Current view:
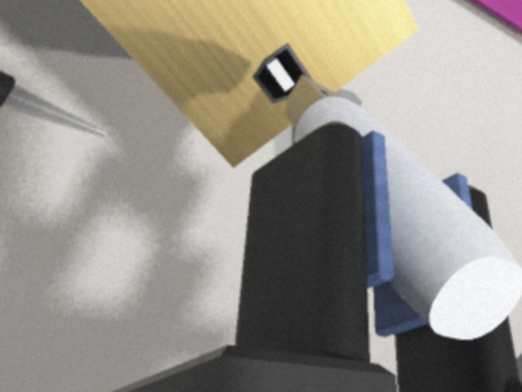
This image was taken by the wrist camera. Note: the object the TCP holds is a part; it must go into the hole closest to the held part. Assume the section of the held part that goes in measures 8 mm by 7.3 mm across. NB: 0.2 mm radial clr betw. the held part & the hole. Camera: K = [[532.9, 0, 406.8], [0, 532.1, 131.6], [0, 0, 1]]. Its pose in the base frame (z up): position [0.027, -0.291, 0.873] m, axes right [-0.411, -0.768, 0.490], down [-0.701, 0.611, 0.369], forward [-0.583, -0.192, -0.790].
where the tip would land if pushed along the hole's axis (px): (281, 76)
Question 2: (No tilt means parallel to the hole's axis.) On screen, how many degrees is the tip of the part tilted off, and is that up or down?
4°, up
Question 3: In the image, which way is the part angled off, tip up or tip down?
Tip up
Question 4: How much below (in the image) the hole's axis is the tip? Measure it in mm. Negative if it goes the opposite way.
0.0
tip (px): (309, 102)
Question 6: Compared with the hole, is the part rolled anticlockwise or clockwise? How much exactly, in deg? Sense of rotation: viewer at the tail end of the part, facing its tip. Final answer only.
anticlockwise, 25°
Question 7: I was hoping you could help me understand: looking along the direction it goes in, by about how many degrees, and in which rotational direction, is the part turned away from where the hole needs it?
25° counterclockwise
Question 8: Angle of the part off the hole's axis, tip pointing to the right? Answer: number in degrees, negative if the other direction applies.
1
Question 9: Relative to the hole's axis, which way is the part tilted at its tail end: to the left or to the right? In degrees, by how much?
left, 1°
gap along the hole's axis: 15.5 mm
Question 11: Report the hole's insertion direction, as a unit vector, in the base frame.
[0.00, 0.00, -1.00]
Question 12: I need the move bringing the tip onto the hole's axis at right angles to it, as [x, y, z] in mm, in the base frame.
[-0.1, -0.1, 0.0]
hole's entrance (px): (282, 76)
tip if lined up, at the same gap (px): (309, 102)
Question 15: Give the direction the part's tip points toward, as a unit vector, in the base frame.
[0.05, -0.04, -1.00]
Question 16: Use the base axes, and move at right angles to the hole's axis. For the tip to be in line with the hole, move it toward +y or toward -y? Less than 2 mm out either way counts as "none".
none
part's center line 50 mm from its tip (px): (476, 296)
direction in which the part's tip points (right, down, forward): [-0.48, -0.43, 0.77]
